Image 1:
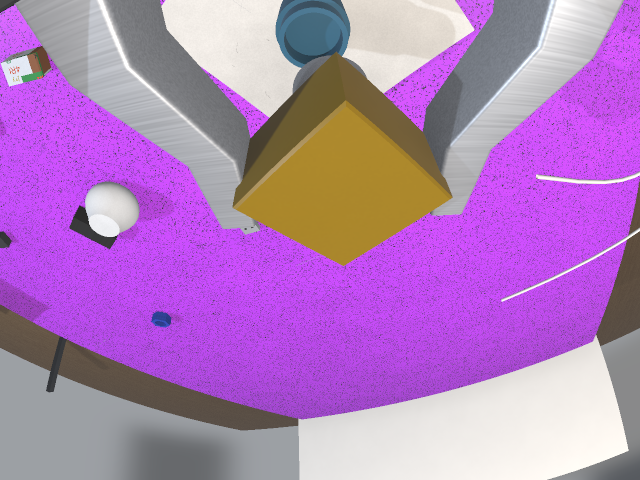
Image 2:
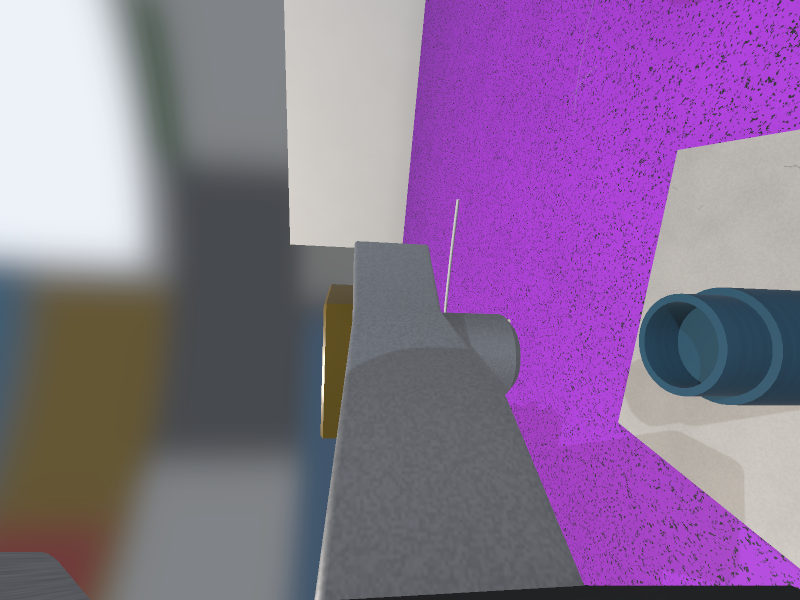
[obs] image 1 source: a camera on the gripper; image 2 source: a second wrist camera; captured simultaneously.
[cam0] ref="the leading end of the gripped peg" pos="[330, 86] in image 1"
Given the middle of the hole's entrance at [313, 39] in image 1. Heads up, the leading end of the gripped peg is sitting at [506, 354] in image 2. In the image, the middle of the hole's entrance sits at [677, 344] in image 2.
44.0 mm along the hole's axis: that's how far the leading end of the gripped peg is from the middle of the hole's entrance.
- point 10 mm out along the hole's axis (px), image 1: [314, 48]
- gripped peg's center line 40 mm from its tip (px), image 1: [343, 190]
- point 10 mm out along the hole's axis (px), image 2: [640, 343]
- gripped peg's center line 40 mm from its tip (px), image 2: [339, 351]
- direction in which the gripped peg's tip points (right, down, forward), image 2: [0.99, 0.03, 0.12]
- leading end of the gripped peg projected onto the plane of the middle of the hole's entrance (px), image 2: [670, 357]
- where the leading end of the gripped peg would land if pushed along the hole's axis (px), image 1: [323, 34]
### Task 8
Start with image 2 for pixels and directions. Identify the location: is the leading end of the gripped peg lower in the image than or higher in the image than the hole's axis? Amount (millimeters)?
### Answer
lower, 3.4 mm
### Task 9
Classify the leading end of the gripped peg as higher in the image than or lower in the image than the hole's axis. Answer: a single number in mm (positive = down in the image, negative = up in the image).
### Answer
3.4
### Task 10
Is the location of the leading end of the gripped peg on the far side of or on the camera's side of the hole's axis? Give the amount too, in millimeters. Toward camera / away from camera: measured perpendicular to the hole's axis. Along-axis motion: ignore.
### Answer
far side, 2.3 mm
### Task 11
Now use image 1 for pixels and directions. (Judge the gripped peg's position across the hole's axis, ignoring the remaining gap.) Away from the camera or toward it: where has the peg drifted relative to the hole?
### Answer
Toward it
